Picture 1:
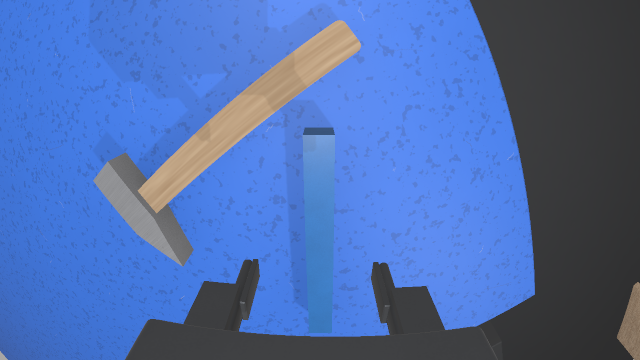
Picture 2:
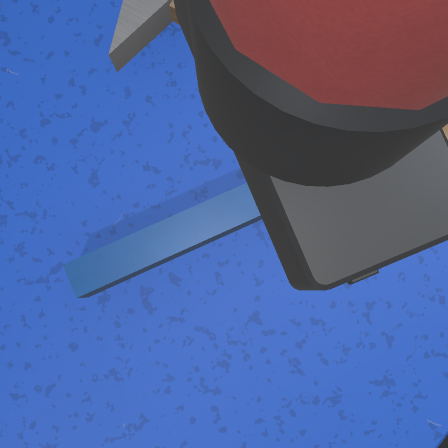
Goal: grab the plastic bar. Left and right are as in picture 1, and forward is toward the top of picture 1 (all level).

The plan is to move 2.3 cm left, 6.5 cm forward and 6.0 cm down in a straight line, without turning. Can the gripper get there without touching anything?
Yes.
